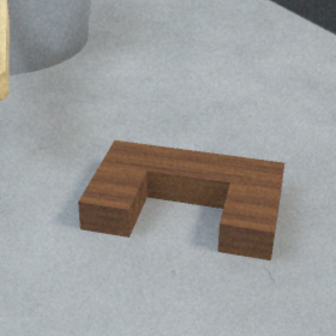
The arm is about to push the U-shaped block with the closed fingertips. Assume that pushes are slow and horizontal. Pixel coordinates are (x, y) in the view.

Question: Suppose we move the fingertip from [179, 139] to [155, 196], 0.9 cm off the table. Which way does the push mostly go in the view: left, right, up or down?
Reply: down

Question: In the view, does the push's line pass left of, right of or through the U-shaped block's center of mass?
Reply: Left of it

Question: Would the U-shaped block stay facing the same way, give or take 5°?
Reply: No
